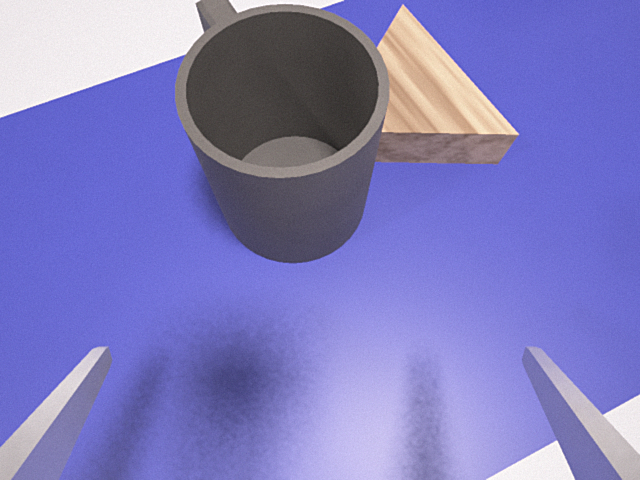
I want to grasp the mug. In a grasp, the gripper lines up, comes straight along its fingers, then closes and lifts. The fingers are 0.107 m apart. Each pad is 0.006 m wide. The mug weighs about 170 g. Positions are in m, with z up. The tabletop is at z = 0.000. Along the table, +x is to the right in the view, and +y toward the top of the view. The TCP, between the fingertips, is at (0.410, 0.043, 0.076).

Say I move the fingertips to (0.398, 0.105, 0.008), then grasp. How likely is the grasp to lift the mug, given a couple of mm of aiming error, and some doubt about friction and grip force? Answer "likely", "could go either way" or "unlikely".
could go either way

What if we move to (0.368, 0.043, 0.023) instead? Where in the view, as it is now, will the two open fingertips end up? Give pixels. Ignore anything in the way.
(55, 372) and (348, 372)

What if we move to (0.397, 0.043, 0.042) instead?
(114, 367) and (440, 367)

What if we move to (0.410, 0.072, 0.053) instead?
(154, 271) and (480, 271)

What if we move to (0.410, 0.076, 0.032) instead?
(175, 280) and (460, 280)
